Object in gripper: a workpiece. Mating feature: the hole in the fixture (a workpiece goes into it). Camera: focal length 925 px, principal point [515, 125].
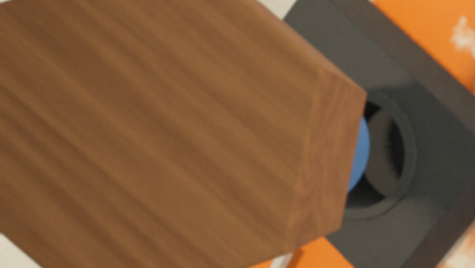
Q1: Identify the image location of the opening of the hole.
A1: [354, 154]

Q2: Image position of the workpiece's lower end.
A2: [305, 144]

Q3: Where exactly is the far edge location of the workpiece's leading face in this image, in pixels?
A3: [246, 147]

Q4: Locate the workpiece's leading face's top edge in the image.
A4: [303, 86]

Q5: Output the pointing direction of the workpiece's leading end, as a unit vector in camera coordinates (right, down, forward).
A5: [-0.04, 0.04, 1.00]

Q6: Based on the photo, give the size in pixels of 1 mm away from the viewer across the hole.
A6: 3.1

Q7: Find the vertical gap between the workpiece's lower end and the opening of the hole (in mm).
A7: 37.9 mm

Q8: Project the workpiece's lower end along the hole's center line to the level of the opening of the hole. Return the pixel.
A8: [375, 142]

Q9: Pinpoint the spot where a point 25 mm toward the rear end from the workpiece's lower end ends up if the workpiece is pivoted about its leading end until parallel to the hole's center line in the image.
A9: [245, 146]

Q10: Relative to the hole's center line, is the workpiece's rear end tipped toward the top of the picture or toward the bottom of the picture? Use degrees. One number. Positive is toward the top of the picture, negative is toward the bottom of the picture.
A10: 1.1

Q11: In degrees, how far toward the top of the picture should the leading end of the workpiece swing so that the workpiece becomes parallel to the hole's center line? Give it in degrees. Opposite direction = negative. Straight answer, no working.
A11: 1.1

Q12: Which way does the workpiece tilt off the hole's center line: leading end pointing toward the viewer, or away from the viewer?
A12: away

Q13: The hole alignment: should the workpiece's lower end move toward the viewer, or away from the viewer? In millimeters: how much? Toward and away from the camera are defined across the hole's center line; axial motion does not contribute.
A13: away, 6.9 mm
